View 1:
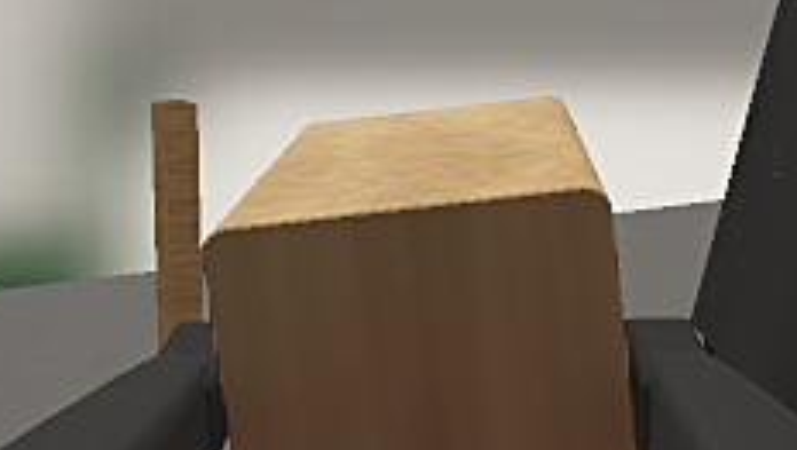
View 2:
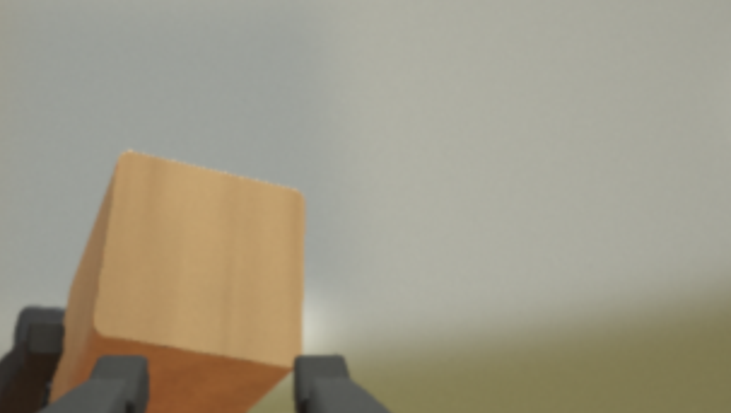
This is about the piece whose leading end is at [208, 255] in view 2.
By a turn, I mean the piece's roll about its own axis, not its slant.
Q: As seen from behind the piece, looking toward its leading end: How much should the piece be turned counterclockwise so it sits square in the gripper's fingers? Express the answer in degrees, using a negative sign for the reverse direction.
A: -7
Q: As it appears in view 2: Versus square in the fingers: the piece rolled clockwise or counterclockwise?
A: Clockwise
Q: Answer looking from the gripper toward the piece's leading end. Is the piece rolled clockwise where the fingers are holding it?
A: No
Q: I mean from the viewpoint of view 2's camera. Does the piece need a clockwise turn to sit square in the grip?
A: No
